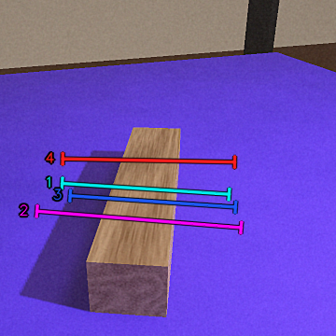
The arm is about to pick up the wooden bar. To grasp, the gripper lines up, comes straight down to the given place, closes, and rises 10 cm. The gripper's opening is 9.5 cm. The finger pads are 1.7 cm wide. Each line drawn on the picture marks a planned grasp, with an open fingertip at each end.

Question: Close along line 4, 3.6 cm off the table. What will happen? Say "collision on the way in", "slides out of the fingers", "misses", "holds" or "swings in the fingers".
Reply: misses
